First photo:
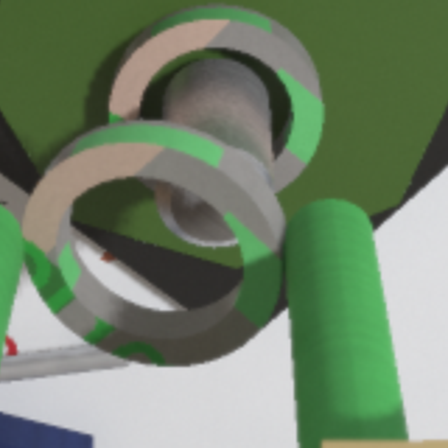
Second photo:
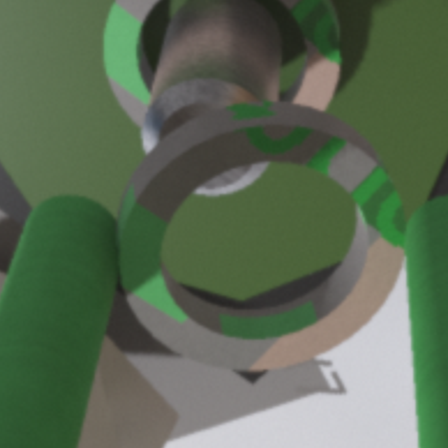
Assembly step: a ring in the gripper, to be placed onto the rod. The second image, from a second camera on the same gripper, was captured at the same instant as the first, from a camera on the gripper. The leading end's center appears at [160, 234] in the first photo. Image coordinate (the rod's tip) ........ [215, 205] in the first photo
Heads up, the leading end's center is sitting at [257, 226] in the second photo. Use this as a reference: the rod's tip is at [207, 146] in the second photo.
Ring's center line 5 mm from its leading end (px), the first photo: [150, 257]
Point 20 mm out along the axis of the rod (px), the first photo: [214, 296]
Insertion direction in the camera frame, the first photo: [0.00, -0.53, 0.85]
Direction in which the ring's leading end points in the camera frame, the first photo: [0.19, -0.53, 0.83]
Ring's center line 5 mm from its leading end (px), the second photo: [264, 250]
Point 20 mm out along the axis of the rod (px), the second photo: [191, 239]
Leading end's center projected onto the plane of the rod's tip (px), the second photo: [263, 171]
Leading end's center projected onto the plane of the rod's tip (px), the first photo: [164, 182]
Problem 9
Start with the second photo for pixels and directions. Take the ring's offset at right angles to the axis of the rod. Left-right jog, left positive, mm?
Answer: 6.8 mm
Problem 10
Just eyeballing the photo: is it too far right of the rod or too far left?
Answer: It's too far right.
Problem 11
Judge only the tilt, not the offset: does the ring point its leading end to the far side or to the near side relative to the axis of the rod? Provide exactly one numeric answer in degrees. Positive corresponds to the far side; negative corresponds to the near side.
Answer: +2
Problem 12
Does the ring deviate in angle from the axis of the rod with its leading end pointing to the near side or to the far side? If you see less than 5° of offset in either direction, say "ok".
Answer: ok
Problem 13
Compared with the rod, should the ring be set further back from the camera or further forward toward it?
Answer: Further forward
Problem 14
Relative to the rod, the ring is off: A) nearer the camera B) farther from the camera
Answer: B
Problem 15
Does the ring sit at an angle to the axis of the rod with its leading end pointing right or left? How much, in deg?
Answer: 11° left
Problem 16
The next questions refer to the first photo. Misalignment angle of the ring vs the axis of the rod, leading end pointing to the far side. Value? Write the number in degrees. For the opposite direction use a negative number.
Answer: -1
